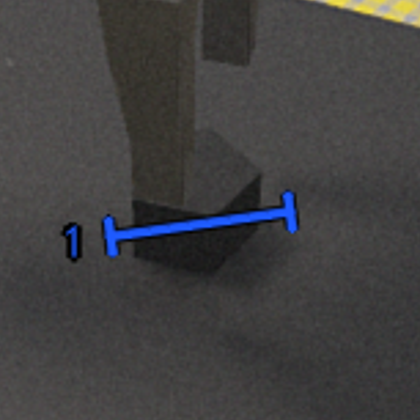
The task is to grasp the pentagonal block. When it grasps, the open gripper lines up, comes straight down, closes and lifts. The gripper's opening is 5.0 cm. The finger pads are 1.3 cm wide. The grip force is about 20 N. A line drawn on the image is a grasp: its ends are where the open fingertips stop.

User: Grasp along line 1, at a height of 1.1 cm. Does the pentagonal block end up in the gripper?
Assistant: Yes
